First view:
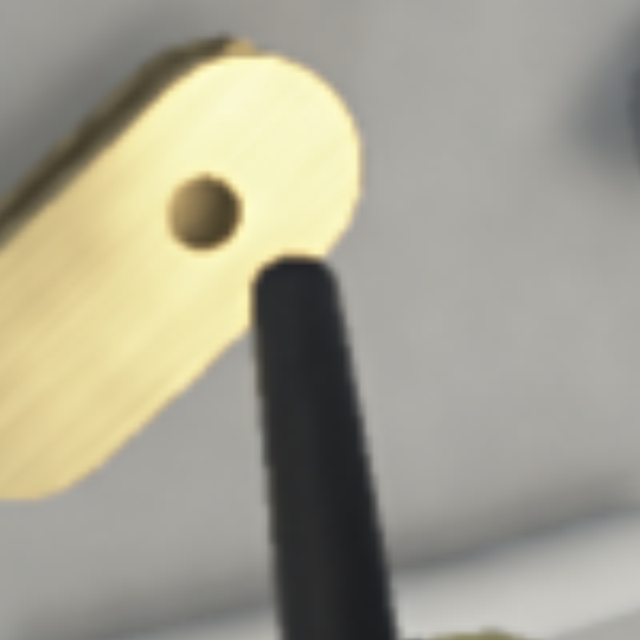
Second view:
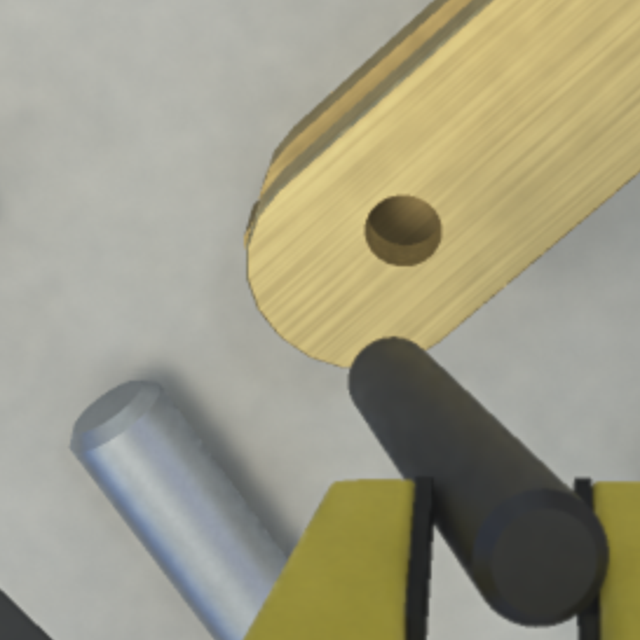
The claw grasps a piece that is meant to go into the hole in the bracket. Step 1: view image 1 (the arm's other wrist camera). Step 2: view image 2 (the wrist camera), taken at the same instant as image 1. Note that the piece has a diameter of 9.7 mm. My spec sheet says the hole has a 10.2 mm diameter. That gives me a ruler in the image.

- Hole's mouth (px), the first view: (204, 213)
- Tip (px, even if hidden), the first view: (293, 287)
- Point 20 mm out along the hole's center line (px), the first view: (241, 241)
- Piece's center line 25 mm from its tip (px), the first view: (311, 418)
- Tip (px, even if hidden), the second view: (390, 379)
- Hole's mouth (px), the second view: (403, 231)
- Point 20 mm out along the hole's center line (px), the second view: (398, 294)
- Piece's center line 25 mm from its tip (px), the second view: (423, 418)
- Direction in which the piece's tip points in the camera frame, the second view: [-0.17, -0.03, 0.98]
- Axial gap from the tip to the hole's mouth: 43.8 mm
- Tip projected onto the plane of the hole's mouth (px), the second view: (403, 226)
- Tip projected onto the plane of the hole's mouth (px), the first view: (204, 218)

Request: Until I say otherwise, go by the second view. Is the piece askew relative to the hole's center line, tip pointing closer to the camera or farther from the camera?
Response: Farther

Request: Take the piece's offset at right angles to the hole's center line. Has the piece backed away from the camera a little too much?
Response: No

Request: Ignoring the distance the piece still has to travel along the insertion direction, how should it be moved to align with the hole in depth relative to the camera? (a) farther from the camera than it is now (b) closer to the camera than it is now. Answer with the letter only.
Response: a

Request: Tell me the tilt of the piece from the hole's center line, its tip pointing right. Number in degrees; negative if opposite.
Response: -8.0

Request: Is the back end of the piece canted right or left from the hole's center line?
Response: Right
